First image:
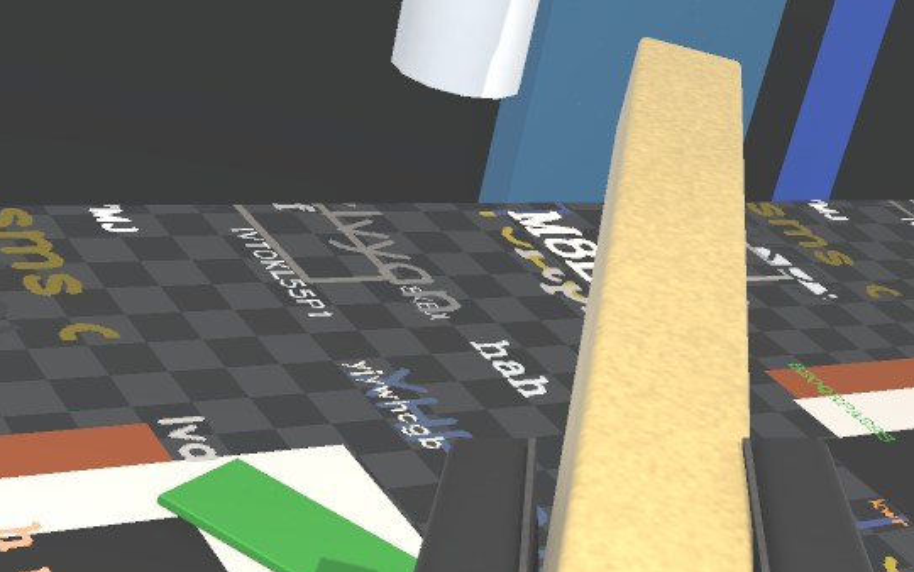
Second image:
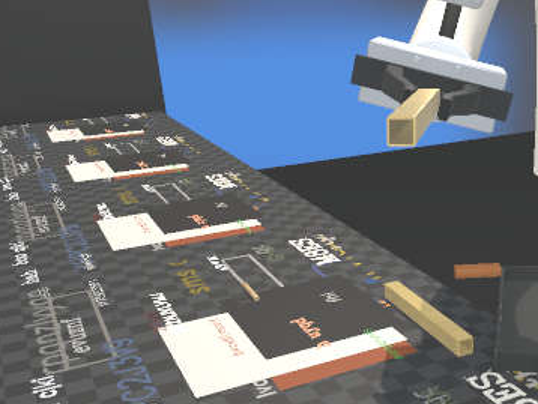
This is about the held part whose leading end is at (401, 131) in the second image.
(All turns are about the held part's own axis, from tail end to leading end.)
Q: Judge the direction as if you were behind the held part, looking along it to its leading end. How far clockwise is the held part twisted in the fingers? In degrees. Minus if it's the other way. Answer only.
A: 14
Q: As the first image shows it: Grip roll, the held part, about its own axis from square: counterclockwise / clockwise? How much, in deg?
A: 14 deg clockwise
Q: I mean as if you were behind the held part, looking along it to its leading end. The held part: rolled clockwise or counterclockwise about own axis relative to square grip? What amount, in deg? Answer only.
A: 14 deg clockwise
